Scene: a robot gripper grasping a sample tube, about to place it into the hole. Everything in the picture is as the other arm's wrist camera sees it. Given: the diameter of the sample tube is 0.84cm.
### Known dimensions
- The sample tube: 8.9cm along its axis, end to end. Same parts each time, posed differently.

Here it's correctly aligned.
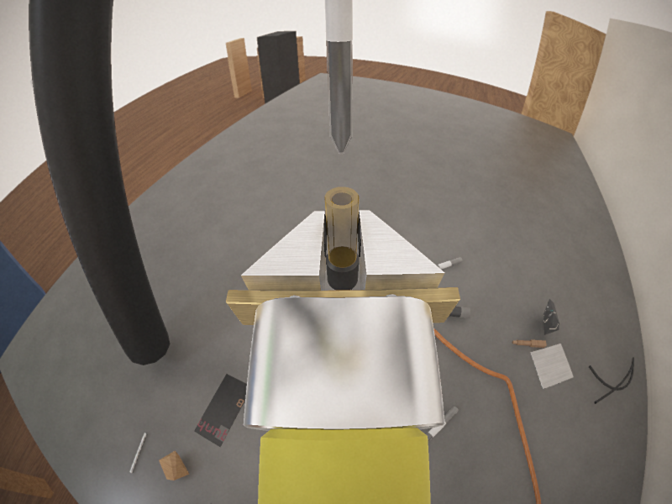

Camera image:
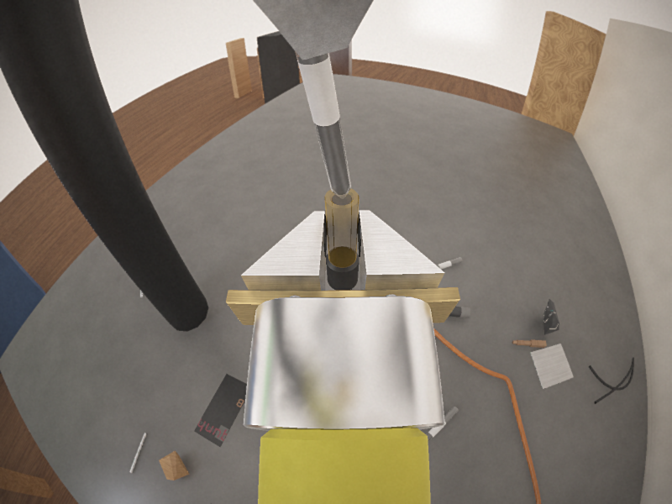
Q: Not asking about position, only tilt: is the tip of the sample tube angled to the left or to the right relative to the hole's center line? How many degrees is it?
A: 6° right
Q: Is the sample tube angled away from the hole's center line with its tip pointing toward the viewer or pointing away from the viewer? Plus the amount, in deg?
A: 15° away
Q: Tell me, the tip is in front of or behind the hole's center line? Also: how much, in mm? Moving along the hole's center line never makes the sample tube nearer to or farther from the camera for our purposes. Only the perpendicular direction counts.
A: 1.9 mm in front
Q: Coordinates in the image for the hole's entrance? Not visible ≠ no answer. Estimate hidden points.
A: (341, 197)
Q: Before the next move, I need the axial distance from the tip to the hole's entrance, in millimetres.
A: 1.7

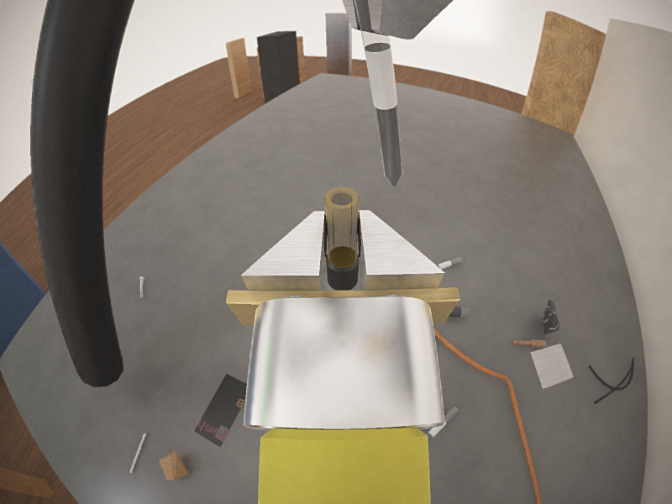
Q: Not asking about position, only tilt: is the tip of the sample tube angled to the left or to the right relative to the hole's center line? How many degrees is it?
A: 10° right
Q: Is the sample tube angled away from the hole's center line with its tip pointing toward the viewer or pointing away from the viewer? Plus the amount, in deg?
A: 10° away
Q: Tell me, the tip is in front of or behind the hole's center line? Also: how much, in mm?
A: 10.4 mm behind
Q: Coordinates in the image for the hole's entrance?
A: (341, 197)
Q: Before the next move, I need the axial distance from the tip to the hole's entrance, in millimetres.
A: 0.4

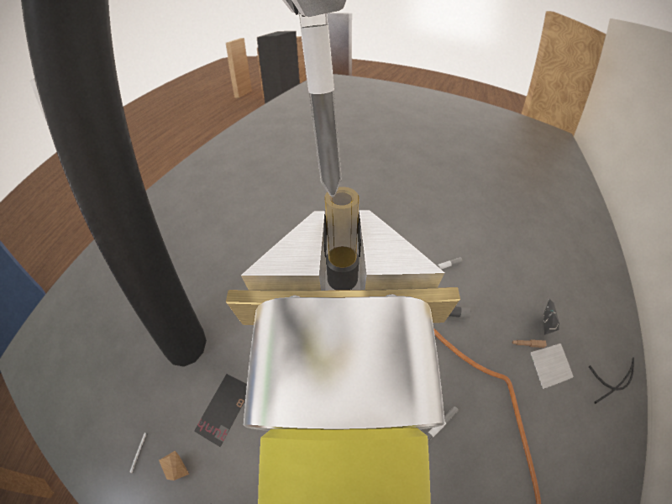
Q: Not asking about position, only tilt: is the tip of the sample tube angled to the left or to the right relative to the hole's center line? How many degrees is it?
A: 3° right
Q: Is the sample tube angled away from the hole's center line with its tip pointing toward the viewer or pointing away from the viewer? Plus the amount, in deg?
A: 3° toward
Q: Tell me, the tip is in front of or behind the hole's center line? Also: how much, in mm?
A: 5.6 mm in front
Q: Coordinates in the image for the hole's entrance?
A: (341, 197)
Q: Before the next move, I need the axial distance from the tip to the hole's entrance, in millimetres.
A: 5.8

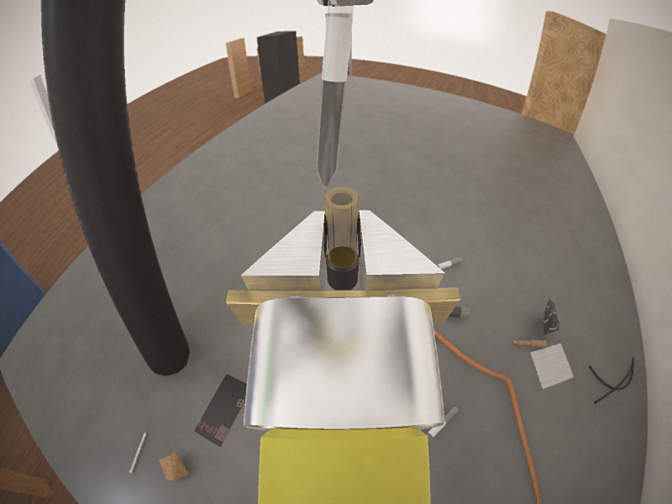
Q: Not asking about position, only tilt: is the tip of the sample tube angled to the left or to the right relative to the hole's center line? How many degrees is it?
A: 6° left
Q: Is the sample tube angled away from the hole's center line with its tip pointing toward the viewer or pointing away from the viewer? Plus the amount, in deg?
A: 6° toward
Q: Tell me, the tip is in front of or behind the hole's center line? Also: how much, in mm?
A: 2.8 mm in front
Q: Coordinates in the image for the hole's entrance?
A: (341, 197)
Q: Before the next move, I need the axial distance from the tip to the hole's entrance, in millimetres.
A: 8.3

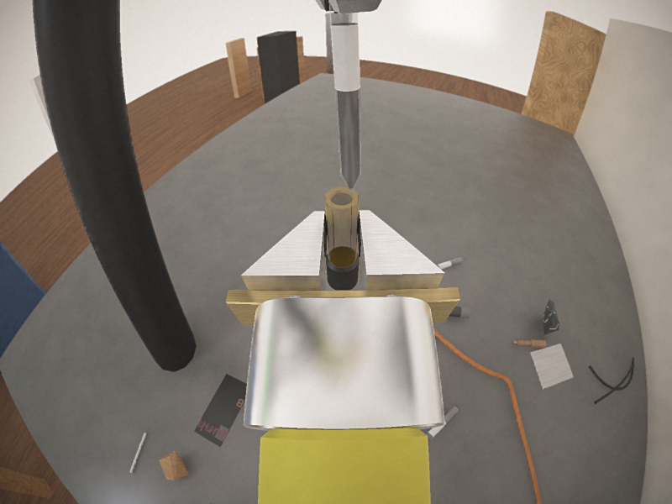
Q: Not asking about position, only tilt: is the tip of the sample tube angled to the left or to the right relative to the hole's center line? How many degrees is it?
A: 2° right
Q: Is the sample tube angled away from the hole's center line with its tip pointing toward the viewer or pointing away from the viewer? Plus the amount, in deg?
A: 0°
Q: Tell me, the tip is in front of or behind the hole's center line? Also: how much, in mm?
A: 1.5 mm in front
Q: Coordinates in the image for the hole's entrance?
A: (341, 197)
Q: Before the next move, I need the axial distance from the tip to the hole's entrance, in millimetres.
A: 5.9

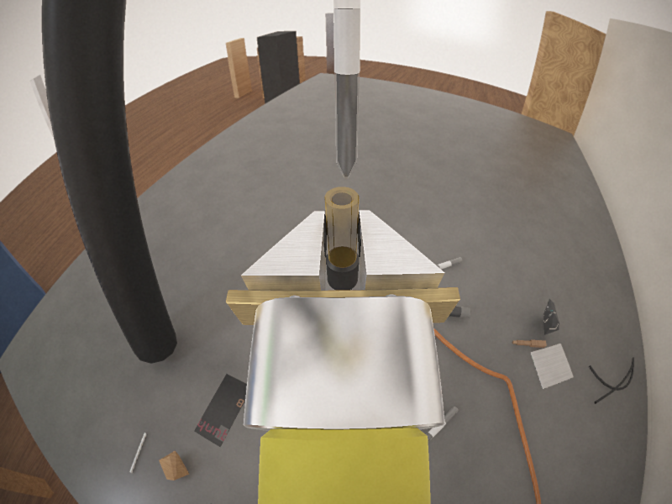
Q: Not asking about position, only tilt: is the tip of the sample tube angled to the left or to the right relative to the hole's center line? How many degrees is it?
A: 1° left
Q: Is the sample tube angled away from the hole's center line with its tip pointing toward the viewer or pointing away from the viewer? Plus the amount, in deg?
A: 2° toward
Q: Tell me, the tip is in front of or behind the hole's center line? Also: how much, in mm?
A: 0.0 mm
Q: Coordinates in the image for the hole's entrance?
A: (341, 197)
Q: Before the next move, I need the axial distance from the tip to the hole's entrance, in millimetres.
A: 10.7

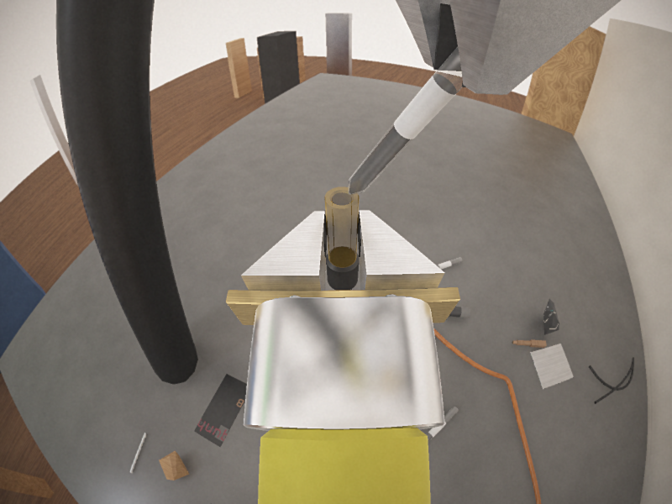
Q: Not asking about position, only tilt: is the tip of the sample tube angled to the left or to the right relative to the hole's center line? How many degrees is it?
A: 23° left
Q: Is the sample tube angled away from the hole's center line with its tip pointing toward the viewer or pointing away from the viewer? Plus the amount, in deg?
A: 19° away
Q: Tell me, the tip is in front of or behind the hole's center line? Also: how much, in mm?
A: 1.9 mm behind
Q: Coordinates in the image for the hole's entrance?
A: (341, 197)
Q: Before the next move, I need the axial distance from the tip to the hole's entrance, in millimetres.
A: 0.9
